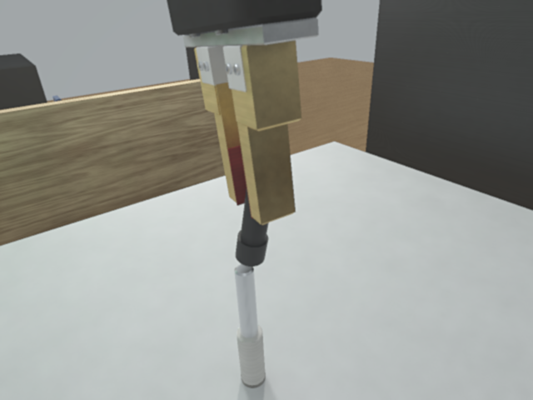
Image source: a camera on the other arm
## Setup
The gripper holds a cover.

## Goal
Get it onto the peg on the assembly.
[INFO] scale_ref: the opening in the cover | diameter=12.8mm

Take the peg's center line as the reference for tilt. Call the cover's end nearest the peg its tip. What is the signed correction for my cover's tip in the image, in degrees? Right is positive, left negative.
10°
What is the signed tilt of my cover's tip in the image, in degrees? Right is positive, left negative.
-10°
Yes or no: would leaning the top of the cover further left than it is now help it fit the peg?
yes
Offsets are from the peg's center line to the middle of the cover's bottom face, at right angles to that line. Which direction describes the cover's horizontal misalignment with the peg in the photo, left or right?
Right
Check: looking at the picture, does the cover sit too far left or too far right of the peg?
Too far right
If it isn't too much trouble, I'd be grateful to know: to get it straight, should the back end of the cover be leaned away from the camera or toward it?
Away
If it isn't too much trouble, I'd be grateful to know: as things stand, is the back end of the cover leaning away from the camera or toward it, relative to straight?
Toward
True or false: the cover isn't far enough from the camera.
False
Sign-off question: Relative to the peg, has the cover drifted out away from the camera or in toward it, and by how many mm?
Out away from the camera, 3.3 mm
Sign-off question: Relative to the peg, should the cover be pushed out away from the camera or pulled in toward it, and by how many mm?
In toward the camera, 3.3 mm
